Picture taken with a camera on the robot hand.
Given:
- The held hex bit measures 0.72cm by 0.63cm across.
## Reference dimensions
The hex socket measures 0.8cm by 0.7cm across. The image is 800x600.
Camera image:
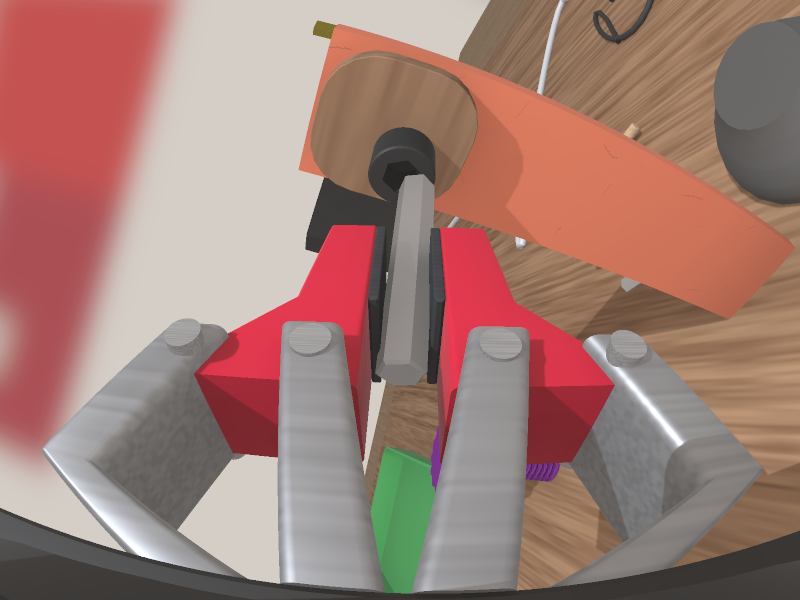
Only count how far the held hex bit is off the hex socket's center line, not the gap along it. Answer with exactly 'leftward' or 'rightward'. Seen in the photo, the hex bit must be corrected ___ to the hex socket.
leftward
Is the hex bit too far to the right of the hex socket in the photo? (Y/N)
Y
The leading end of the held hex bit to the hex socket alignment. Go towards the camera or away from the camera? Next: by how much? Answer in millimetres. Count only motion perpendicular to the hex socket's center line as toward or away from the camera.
Towards, 1.8 mm
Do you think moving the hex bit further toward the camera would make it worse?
No
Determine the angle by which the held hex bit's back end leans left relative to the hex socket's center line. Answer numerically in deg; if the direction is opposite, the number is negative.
0.9
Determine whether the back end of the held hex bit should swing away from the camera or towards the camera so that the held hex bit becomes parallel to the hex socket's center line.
Towards
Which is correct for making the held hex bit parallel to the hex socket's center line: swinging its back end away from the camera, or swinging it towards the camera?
Towards
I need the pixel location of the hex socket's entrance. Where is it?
(401, 176)
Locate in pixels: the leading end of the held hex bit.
(416, 186)
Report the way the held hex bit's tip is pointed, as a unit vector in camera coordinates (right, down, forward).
[0.07, -0.76, 0.65]
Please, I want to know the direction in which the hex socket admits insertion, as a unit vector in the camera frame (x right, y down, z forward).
[0.05, -0.71, 0.70]
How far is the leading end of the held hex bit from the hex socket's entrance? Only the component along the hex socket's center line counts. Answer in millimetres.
0.4 mm
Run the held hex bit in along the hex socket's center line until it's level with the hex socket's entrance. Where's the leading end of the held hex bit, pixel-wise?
(417, 185)
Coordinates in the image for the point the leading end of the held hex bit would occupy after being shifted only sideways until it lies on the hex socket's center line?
(401, 177)
